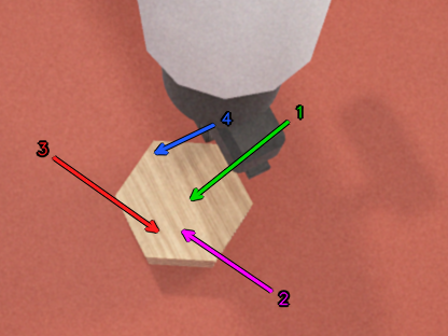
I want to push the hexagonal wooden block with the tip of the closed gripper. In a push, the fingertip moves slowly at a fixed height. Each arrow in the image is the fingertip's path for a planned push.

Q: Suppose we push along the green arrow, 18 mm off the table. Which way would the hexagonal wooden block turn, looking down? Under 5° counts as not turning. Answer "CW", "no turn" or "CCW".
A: no turn
